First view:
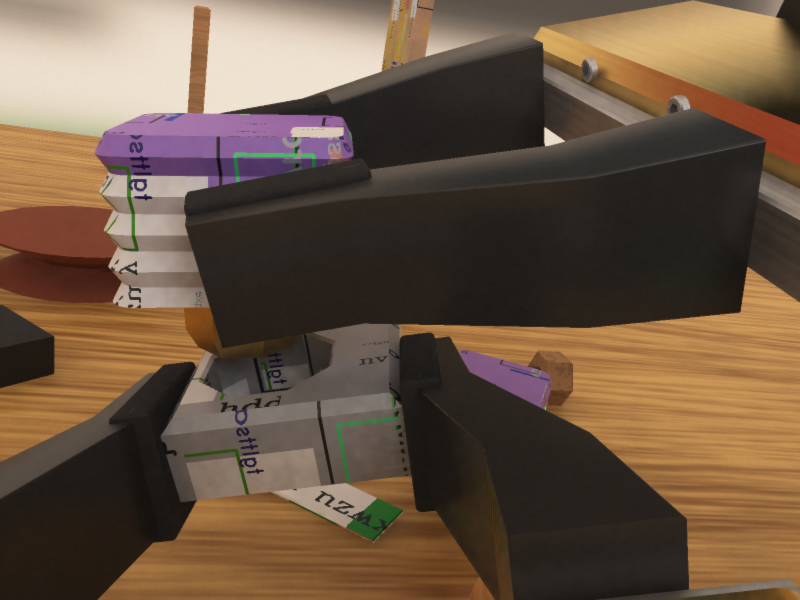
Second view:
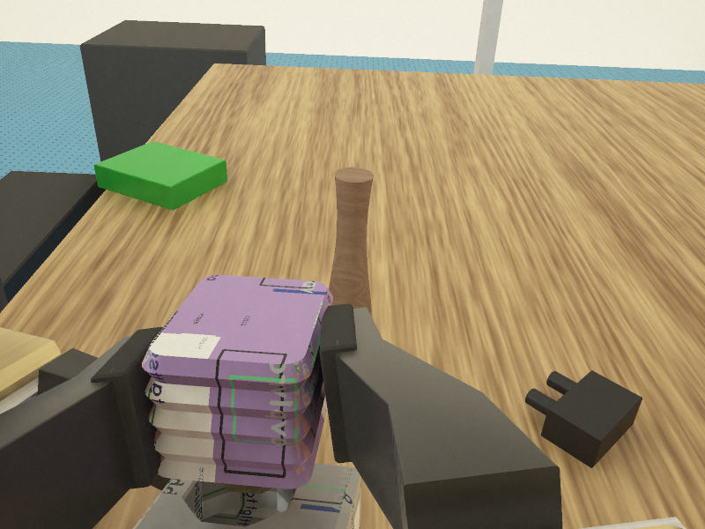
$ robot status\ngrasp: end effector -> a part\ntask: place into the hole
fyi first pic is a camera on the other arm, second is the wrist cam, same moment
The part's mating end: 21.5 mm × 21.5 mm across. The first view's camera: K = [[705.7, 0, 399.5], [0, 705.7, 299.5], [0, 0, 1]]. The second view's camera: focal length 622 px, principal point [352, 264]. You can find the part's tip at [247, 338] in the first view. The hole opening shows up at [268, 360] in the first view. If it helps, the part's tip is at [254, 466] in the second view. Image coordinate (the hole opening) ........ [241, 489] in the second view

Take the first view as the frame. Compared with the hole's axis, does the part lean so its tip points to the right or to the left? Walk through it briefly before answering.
Tip at [247, 338]
30 mm back along its center line: [239, 187]
If it were straight, that would be at [212, 190]
The difference has a component of 26.3 px to the right
At about 5.64 px/mm, that's 26.3 / 5.64 = 4.7 mm
Its back end leans asin(4.7 / 30) = 9° that way, so its tip points to the left
So: left
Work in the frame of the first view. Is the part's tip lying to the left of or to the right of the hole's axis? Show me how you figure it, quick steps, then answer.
Tip at [247, 338], hole at [268, 360]
Gap along the axis ≈ 4.3 mm
Pushed straight in, it lands at [252, 357]
Its miss has a component of 15.8 px to the left
Scale that way ≈ 5.16 px/mm
Offset = 15.8 / 5.16 = 3.1 mm
So: left
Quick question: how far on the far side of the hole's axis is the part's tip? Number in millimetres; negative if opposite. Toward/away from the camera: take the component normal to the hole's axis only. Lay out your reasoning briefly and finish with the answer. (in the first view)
The first view: tip at [247, 338], hole at [268, 360]
The second view: tip at [254, 466], hole at [241, 489]
Let g be the gap along the axis, d the offset away from the first view's camera, and s the offset to the right in the first view
s ≈ -3.1 mm
In the first view it looks 5.1 mm out along the axis: 0.9 g + 0.44 d + 0.01 s = 5.1
In the second view it looks 3.2 mm across the axis (right is positive): 1.0 d - 0.09 s = 3.2
Solving: g = 4.3 mm, d = 2.9 mm
So: 2.9
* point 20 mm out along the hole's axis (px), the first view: [247, 265]
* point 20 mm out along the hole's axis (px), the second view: [238, 413]
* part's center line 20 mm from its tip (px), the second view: [251, 396]
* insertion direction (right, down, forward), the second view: [-0.01, 0.97, 0.24]
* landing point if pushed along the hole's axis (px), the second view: [254, 481]
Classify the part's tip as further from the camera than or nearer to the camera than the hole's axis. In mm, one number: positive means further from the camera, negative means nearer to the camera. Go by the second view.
2.8
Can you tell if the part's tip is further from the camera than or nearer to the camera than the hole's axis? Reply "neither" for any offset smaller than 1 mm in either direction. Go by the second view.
further
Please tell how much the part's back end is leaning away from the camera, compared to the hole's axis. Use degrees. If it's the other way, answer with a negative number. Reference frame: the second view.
-9
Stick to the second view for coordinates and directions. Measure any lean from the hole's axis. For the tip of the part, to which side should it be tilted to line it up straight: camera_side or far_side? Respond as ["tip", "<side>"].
["tip", "camera_side"]
